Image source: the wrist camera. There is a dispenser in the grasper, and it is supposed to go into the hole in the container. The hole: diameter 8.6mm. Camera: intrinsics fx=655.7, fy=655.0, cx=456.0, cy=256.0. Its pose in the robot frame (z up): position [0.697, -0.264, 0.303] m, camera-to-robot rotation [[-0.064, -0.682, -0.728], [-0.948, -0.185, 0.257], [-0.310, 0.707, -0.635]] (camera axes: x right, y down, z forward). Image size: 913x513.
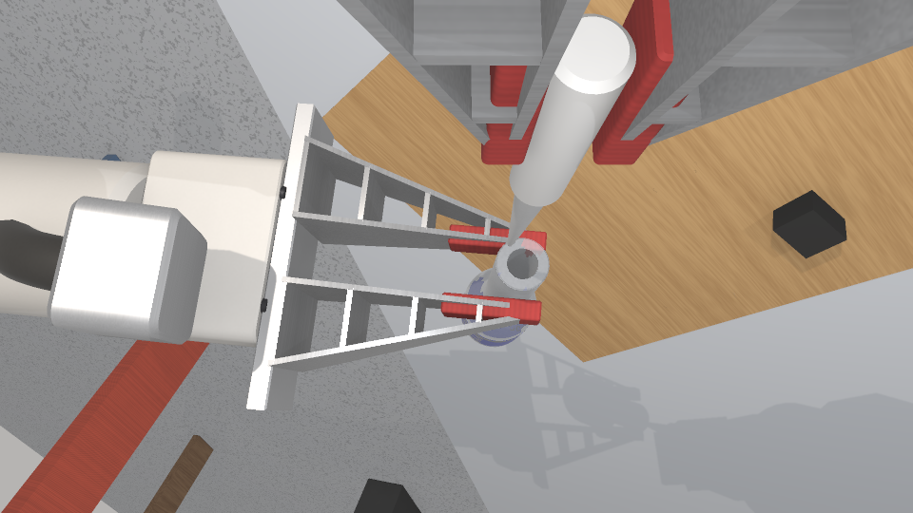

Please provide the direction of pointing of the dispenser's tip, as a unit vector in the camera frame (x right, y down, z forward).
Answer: [-0.02, 0.22, 0.98]
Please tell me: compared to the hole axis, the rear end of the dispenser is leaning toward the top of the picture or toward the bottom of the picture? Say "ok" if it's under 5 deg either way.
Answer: ok
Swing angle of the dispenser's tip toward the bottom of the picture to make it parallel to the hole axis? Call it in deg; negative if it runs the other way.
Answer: 0
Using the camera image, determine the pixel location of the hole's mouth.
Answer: (522, 263)
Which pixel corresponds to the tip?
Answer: (510, 243)
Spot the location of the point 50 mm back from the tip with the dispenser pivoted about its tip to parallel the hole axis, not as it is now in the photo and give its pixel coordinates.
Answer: (540, 171)
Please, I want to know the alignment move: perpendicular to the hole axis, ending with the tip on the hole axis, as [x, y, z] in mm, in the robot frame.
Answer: [-0.6, -5.4, -1.6]
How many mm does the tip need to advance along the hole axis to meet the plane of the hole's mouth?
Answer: Hard to tell when looking along the axis: roughly 16 to 35 mm. A look from the side would help.
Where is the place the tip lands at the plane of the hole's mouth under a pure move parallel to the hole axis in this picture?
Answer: (501, 262)
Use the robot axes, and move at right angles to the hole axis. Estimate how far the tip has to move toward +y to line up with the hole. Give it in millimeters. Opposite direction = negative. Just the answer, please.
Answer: -5.4
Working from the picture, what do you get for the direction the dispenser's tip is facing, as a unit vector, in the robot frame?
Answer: [-0.86, 0.23, -0.46]
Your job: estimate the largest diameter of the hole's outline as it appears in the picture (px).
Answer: 32 px
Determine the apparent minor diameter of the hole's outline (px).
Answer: 30 px
